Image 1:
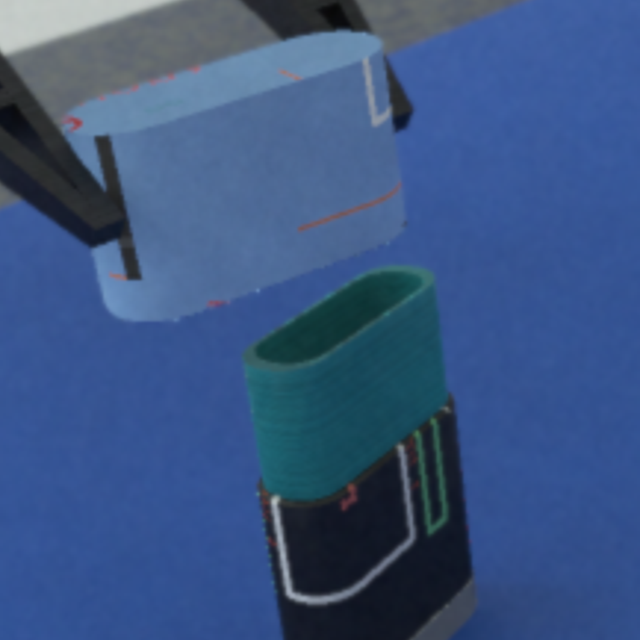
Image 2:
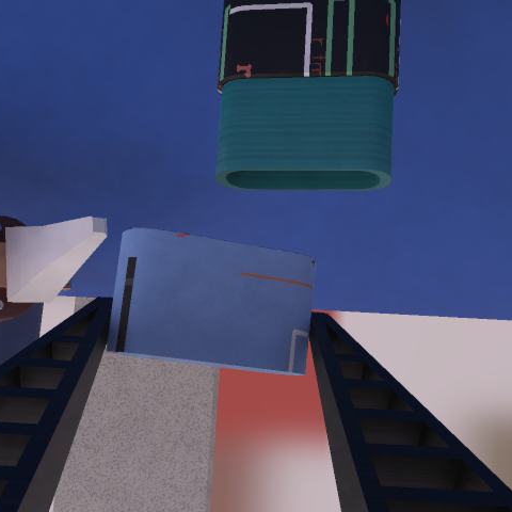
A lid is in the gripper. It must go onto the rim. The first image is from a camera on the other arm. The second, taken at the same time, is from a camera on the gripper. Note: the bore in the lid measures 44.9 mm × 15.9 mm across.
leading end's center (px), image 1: (258, 260)
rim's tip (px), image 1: (341, 314)
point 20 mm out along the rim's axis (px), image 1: (326, 203)
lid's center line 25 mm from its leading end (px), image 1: (229, 107)
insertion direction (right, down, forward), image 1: [0.15, 0.91, 0.38]
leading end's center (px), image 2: (221, 248)
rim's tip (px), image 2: (301, 180)
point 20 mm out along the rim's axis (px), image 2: (297, 258)
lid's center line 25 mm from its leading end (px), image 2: (209, 347)
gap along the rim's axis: 18 mm
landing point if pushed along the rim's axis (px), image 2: (226, 181)
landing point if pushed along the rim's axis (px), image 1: (274, 364)
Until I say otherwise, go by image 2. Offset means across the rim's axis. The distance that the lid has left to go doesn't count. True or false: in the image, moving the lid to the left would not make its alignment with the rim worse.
False
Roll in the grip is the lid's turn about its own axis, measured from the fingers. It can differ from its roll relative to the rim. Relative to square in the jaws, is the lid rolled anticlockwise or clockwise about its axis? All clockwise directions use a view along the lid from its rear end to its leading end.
clockwise
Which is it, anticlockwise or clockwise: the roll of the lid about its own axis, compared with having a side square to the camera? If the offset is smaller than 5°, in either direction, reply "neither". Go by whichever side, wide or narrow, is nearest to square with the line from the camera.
clockwise
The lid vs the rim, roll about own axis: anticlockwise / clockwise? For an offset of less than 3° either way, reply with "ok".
clockwise
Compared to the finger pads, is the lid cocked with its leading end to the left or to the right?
right
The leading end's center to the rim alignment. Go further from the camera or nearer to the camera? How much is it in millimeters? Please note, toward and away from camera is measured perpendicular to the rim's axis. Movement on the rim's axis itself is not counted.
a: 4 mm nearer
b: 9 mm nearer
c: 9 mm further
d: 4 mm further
a
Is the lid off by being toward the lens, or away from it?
Away from the lens, 4 mm.
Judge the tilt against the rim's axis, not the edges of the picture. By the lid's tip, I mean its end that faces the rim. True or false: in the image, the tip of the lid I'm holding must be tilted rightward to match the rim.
False
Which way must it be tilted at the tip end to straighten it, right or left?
left
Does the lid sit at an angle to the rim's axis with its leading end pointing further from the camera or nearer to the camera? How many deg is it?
nearer, 1.2°
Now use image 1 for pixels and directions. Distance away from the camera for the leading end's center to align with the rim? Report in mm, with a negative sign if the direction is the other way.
16
